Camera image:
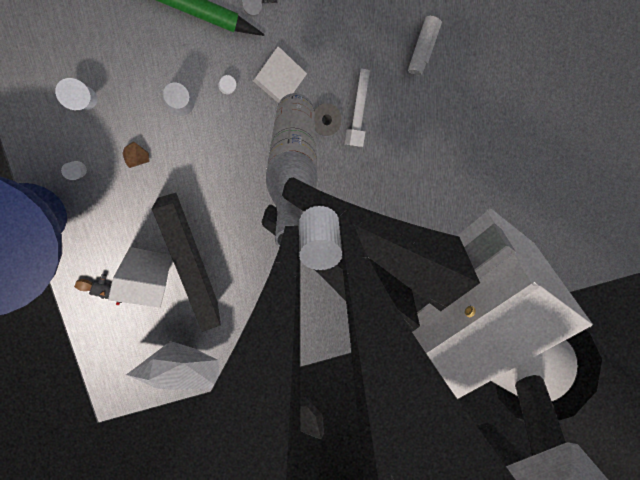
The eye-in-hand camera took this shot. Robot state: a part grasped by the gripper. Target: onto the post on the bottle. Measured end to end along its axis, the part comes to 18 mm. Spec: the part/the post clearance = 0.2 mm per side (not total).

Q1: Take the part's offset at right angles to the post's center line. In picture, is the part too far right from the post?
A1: Yes

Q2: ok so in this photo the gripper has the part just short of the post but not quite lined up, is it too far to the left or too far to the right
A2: too far to the right

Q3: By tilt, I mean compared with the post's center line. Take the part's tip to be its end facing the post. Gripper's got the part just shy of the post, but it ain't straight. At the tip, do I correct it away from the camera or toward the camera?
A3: Away

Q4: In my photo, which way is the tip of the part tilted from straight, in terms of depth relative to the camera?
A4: Toward the camera

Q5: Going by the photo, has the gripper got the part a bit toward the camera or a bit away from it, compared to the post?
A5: A bit toward the camera, 10 mm.
